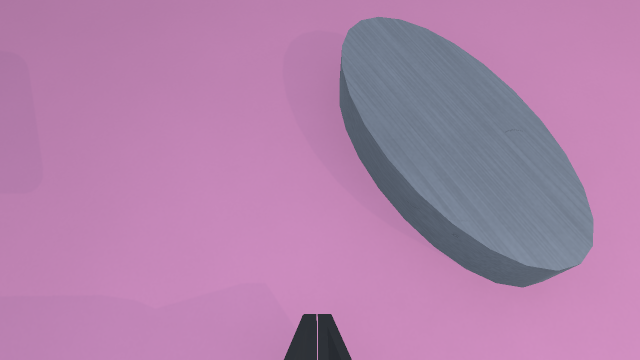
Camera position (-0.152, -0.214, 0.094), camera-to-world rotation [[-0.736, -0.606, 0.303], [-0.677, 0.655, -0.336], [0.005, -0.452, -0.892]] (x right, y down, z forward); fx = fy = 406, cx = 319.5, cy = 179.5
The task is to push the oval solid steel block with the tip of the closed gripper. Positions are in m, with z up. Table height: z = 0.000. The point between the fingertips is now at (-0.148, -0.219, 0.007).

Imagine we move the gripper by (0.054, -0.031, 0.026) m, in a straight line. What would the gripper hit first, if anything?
Nothing

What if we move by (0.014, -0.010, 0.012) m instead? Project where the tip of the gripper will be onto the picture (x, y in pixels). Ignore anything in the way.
(298, 251)

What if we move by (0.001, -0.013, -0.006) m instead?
(351, 302)
